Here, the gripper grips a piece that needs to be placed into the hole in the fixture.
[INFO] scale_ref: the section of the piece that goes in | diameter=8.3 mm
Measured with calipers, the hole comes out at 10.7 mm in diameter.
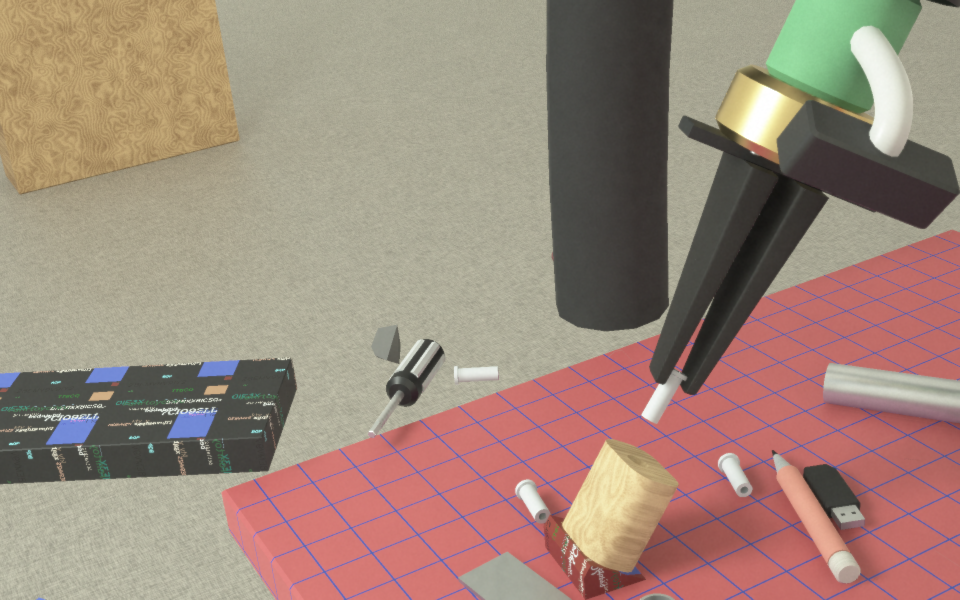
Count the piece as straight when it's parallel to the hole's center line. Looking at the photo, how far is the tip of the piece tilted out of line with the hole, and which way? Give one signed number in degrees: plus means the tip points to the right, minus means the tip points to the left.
-2°
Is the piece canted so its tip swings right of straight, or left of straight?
Left
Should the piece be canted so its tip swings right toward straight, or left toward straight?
Right
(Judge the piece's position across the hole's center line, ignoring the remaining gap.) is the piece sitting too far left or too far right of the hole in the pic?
too far left
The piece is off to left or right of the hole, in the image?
Left
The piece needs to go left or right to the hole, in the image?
Right
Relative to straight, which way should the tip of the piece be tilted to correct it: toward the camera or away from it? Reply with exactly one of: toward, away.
away
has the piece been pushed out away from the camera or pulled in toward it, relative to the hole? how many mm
pushed out away from the camera, 6.0 mm
